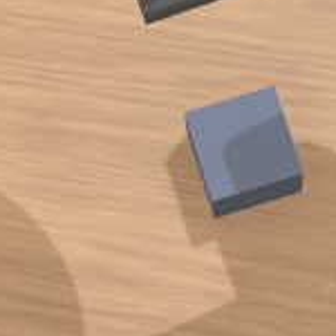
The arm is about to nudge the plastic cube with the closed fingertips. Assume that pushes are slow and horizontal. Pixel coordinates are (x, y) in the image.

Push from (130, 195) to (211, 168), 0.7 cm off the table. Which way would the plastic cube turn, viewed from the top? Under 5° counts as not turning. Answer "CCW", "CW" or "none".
none
